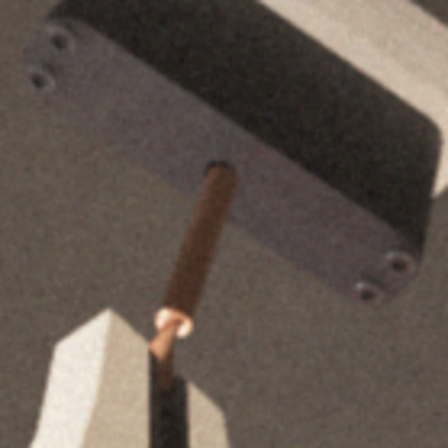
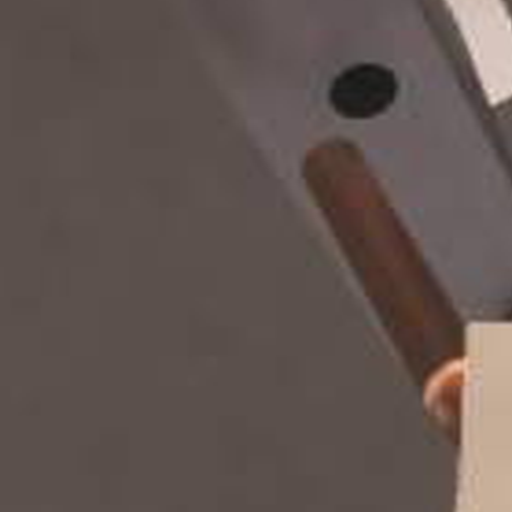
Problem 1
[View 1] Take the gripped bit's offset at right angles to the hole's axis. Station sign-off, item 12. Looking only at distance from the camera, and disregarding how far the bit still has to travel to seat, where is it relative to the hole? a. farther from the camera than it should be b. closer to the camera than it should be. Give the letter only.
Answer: b

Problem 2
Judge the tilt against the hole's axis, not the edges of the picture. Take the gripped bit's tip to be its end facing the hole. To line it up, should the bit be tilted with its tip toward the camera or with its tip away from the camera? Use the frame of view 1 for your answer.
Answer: Tilt it 9° with its tip away from the camera.

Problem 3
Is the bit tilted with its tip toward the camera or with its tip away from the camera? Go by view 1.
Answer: It's tilted 9° with its tip toward the camera.

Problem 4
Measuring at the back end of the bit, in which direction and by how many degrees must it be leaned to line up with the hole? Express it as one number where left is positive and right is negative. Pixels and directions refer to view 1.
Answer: +4°

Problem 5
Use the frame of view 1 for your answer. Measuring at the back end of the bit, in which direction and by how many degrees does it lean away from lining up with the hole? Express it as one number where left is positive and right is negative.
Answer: -4°

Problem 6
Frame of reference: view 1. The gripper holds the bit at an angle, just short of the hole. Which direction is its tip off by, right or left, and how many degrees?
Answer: Left, 4 degrees
